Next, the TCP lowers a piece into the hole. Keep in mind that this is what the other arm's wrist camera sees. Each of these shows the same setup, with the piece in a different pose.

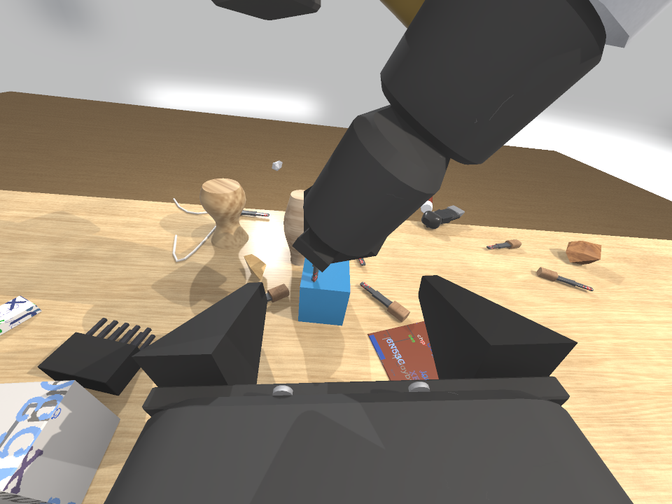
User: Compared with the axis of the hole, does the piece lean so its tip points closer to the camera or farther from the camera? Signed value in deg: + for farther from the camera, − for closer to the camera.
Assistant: 0

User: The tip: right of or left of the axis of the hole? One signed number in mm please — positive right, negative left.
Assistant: 1.2

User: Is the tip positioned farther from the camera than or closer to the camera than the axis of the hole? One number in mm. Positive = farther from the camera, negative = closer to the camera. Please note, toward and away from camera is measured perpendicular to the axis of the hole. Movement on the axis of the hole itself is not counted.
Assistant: -2.5
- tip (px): (314,280)
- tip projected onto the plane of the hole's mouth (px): (314,280)

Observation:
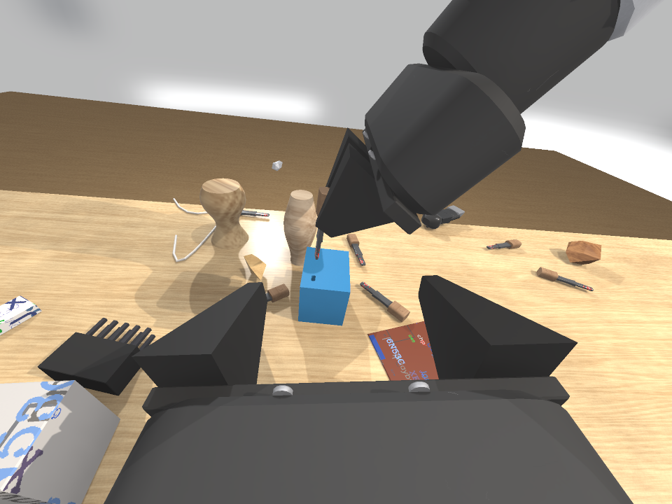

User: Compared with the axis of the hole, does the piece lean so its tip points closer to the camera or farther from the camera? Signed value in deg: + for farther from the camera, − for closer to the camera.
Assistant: -2

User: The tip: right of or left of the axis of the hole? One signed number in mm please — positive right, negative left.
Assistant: 0.6

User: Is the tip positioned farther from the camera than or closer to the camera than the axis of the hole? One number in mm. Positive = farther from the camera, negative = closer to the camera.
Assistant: 2.4
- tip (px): (316,257)
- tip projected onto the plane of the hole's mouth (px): (314,275)

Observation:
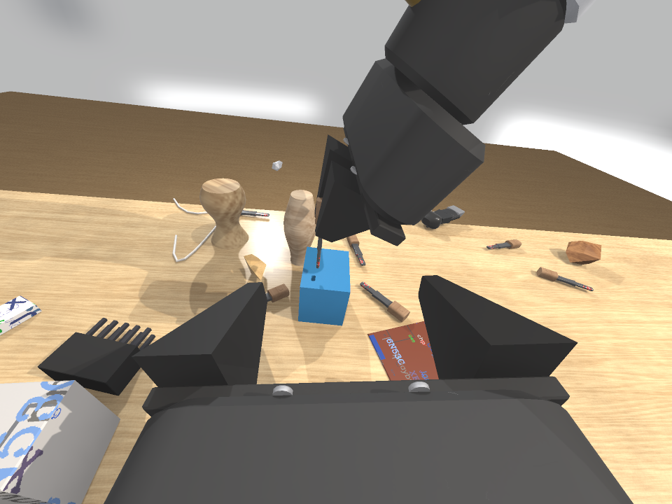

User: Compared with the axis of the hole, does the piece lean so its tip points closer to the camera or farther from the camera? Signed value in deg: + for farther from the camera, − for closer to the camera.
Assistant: -11

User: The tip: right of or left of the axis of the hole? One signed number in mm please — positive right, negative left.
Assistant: 2.4

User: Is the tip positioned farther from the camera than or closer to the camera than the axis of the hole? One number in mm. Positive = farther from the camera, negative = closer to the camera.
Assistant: 3.4
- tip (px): (317,267)
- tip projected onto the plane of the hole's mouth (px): (316,275)

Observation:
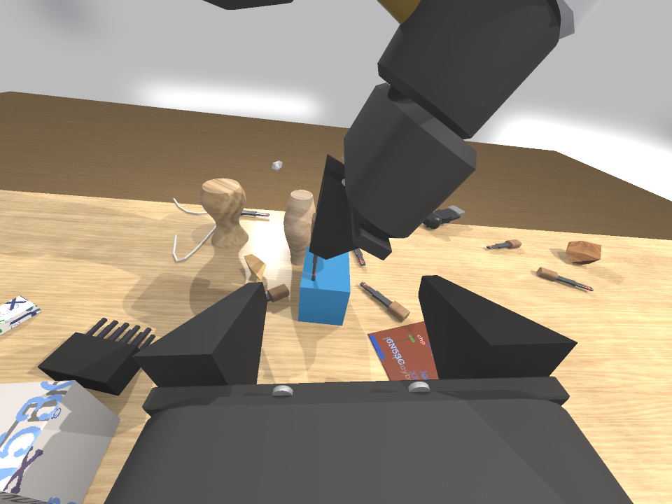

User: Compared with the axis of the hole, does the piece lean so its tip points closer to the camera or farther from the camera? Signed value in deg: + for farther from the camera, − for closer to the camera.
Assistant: 0

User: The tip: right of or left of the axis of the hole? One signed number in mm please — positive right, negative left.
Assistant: 0.0

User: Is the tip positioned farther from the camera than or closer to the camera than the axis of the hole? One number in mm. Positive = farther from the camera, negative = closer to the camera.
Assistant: 0.0
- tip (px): (313,276)
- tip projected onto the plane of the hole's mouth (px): (313,278)

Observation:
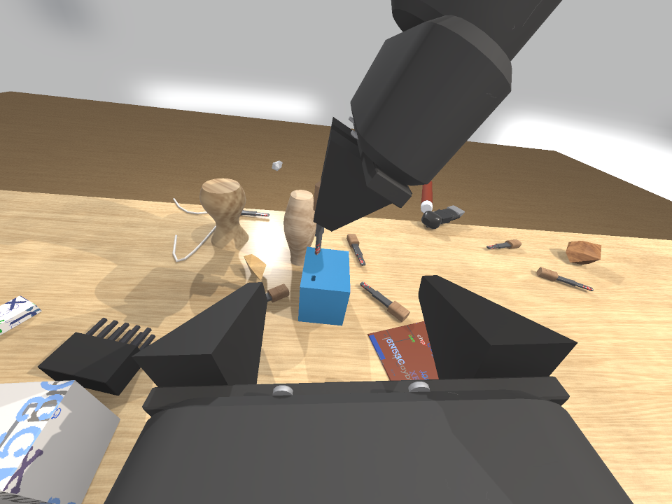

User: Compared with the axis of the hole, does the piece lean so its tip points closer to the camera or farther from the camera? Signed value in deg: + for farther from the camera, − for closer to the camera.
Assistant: 0

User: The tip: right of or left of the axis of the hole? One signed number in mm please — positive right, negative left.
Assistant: 1.1

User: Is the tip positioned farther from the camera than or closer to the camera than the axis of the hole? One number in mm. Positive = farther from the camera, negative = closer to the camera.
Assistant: 1.6
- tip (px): (317,253)
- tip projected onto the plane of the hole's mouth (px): (315,276)

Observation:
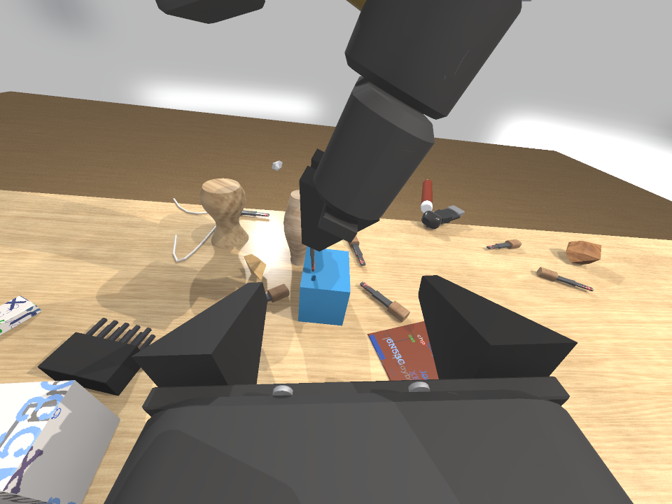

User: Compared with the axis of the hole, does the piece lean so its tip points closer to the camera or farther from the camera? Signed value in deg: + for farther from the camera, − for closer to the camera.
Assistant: -1

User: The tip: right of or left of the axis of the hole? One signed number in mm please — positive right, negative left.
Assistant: -0.6

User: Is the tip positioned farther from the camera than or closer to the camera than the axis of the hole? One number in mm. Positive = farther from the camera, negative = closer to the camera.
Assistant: 5.9
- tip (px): (313,269)
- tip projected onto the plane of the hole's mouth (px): (313,272)

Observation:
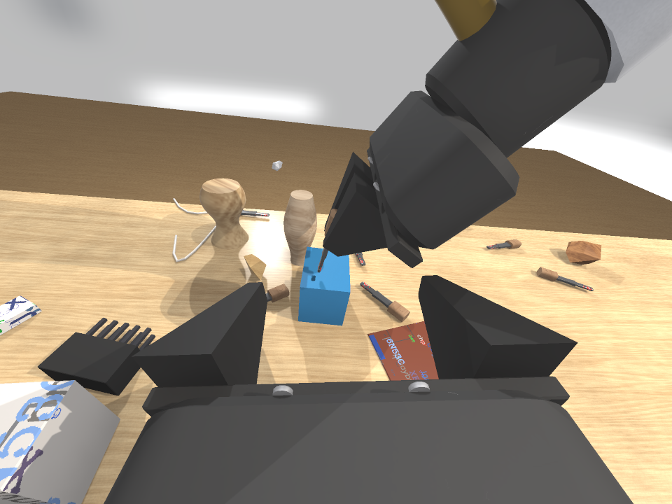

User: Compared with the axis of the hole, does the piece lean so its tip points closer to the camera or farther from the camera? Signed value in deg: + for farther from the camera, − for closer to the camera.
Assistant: 2

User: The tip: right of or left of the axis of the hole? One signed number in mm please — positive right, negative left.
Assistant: 3.3

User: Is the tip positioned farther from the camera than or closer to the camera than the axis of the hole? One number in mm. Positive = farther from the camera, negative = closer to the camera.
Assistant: 3.4
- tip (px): (318,270)
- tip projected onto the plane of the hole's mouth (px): (318,275)
